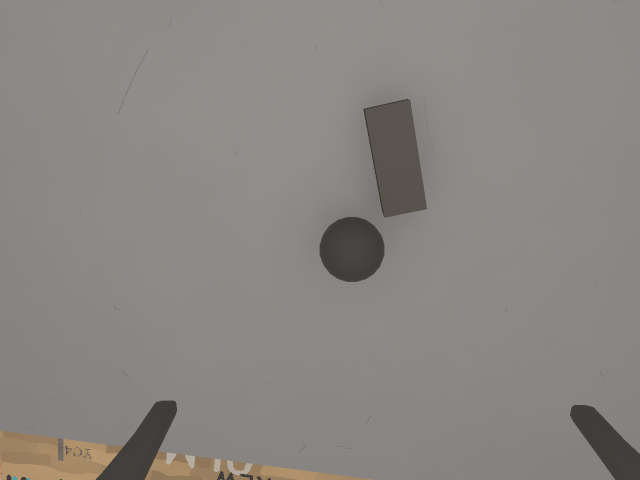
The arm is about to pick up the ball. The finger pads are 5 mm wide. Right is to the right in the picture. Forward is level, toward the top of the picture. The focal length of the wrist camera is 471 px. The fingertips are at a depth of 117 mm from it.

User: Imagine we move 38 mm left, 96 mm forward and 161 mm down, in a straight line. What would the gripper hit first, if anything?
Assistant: The table

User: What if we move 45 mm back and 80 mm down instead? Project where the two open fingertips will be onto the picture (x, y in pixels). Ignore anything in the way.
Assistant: (242, 378) and (466, 380)

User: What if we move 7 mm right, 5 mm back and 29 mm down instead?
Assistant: (230, 362) and (546, 365)

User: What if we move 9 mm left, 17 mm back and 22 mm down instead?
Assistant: (175, 408) and (496, 412)

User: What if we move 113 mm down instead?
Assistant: (250, 257) and (456, 258)

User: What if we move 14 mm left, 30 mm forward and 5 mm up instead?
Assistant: (95, 304) and (538, 307)

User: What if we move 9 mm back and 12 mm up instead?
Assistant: (164, 470) and (589, 477)

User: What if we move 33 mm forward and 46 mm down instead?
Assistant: (212, 230) and (516, 231)

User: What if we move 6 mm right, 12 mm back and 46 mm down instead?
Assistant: (237, 353) and (517, 355)
